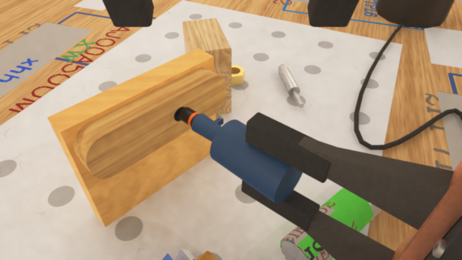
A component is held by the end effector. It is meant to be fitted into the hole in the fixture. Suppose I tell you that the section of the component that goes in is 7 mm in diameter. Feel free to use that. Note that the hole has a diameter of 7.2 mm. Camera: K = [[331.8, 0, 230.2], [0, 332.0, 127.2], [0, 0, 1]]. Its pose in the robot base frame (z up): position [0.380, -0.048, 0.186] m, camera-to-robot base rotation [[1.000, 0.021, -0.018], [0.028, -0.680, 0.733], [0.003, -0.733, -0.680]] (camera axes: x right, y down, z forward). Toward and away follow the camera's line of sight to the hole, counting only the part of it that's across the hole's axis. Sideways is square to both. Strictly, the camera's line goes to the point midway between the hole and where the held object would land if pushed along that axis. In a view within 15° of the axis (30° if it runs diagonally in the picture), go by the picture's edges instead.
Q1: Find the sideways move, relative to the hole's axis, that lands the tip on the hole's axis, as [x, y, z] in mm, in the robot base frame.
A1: [0.1, 0.1, -2.7]

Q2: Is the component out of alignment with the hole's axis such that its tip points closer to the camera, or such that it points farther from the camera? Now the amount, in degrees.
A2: 1 degree closer

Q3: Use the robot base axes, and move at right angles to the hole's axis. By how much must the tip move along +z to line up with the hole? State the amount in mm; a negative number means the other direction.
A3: -2.7

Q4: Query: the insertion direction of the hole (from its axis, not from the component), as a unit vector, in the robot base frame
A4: [-0.72, 0.69, 0.00]

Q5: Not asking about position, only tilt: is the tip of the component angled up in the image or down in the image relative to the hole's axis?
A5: Down

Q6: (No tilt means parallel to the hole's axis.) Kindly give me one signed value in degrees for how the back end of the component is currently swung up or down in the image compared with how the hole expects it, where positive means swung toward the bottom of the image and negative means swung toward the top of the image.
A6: -3°

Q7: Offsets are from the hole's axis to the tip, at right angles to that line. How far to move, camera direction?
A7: 2.4 mm away from the camera.

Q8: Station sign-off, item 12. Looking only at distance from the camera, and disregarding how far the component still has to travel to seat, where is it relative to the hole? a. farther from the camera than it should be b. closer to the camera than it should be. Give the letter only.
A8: b
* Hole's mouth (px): (180, 114)
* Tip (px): (184, 113)
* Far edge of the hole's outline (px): (184, 117)
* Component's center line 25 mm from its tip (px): (224, 138)
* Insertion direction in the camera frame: [-0.70, -0.49, 0.52]

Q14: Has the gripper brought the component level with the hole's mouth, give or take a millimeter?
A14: No
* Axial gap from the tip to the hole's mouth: 3.7 mm
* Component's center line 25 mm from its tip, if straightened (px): (222, 141)
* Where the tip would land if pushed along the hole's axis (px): (179, 109)
